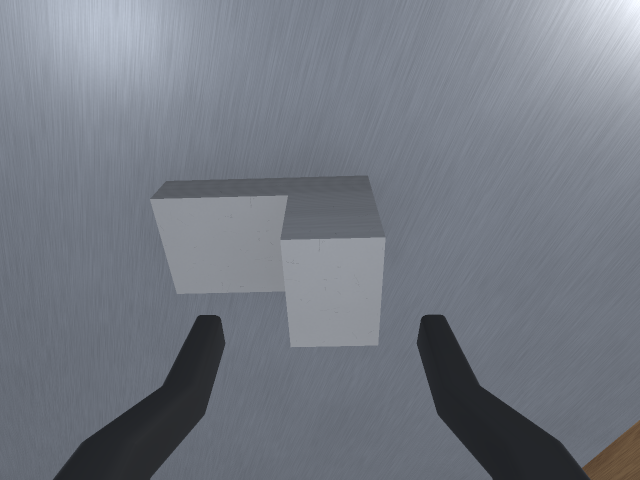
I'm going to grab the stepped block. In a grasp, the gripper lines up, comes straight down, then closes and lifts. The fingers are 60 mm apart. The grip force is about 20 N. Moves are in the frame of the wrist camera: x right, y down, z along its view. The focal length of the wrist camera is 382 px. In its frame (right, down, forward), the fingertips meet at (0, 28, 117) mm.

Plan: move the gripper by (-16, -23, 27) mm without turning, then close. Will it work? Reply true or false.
false

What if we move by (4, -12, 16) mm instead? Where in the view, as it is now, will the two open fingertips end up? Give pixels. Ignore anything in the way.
(245, 287) and (417, 287)

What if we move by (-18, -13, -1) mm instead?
(163, 290) and (360, 290)

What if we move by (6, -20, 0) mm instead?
(241, 266) and (436, 266)

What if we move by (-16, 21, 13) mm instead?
(185, 383) and (361, 383)
